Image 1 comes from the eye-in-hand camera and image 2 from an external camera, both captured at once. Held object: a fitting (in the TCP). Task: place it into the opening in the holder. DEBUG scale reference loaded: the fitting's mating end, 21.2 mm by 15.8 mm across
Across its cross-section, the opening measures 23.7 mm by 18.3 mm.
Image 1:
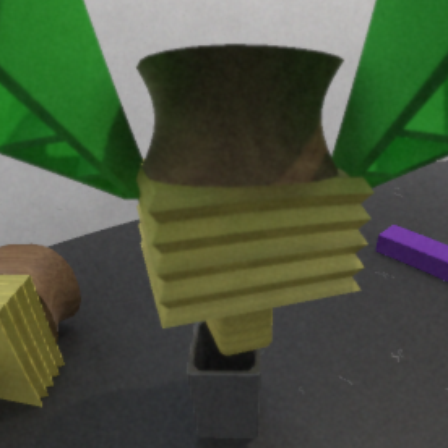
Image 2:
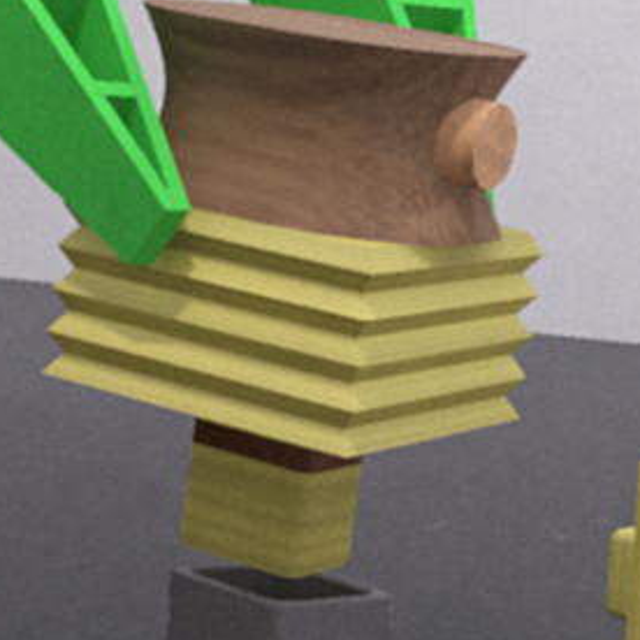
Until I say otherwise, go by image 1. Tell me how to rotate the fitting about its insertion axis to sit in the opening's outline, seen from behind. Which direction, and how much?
Clockwise, 20 degrees

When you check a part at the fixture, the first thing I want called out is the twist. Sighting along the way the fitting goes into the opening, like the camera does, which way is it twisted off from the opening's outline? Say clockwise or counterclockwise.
counterclockwise

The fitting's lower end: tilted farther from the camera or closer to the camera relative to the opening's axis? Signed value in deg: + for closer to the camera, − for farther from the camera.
6

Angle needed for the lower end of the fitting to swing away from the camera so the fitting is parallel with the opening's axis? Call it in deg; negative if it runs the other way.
6

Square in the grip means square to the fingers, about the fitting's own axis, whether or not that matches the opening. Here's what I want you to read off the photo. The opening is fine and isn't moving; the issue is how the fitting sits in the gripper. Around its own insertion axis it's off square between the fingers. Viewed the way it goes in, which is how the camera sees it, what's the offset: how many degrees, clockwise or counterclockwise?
20 degrees counterclockwise

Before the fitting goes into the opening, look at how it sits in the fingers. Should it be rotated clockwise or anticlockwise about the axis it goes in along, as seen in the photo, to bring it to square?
It should be rotated clockwise.

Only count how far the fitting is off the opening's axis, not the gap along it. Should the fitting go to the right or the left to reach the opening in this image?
The left

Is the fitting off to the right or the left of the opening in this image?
The right

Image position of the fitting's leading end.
(236, 332)

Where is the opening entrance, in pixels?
(225, 342)

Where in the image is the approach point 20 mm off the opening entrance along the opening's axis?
(222, 290)

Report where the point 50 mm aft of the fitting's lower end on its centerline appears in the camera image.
(233, 167)

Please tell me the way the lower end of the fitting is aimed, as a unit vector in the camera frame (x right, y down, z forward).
[0.00, 0.87, 0.50]

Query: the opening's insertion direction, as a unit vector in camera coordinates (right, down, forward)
[0.00, 0.81, 0.59]

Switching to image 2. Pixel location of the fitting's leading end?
(263, 553)

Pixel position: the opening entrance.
(280, 580)

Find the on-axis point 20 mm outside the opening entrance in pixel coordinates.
(290, 445)

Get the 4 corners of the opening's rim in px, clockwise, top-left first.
(183, 568), (281, 561), (380, 593), (279, 601)

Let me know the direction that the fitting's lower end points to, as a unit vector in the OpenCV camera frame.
[-0.13, 0.98, 0.15]

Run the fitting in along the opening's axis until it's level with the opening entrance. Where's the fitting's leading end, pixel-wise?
(261, 582)

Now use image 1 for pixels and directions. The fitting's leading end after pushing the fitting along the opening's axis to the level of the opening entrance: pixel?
(237, 342)
